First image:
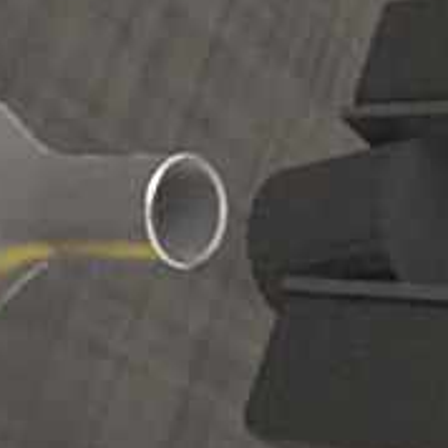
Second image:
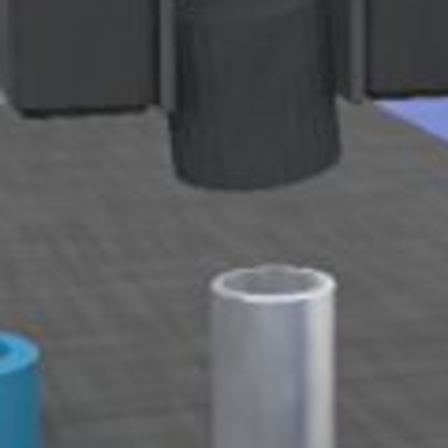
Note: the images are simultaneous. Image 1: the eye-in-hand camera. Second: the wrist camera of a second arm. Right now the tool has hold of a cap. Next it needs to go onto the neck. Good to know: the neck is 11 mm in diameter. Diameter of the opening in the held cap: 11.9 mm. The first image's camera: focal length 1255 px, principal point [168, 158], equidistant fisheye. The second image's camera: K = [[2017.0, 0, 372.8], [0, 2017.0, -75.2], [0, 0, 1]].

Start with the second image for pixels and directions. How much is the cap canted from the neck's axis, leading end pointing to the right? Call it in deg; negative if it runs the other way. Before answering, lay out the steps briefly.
Leading end at [258, 161]
10 mm back along its center line: [246, 57]
If it were straight, that would be at [257, 53]
The difference has a component of 11.1 px to the left
At about 11.04 px/mm, that's 11.1 / 11.04 = 1.0 mm
Its back end leans asin(1.0 / 10) = 6° that way, so its leading end points to the right
So: 6
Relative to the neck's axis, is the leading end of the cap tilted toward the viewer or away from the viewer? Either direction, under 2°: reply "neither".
away
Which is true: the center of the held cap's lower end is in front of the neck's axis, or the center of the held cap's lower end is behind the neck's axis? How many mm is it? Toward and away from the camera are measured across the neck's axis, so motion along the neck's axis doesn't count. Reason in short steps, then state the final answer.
The second image: leading end at [258, 161], neck at [272, 282]
The first image: leading end at [303, 248], neck at [189, 211]
Let g be the gap along the axis, d the offset away from the second image's camera, and s the offset to the right in the second image
s ≈ -1.3 mm
In the second image it looks 10.9 mm out along the axis: 0.97 g + 0.26 d = 10.9
In the first image it looks 3.3 mm across the axis (down is positive): 0.65 d + 0.76 s = 3.3
Solving: g = 9.5 mm, d = 6.6 mm
So: 6.6 mm behind
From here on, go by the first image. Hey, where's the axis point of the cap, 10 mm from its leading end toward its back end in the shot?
[385, 233]
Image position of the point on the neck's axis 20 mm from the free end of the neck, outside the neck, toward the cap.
[355, 214]
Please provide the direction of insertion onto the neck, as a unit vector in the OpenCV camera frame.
[-0.70, 0.01, 0.71]
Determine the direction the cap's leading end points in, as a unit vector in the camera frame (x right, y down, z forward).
[-0.67, 0.18, 0.72]
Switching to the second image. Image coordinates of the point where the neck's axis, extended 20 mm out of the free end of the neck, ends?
[271, 58]
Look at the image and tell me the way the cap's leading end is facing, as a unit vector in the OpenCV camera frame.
[0.09, 0.97, 0.23]
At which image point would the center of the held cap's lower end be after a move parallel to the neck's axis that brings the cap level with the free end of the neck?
[258, 263]
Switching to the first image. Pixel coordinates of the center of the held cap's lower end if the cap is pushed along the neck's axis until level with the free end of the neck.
[229, 245]
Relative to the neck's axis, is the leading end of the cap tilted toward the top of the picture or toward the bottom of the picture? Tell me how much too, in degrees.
10° down
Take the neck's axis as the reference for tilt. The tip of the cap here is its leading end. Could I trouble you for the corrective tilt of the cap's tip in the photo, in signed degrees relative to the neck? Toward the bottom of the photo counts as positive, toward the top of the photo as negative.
-10°
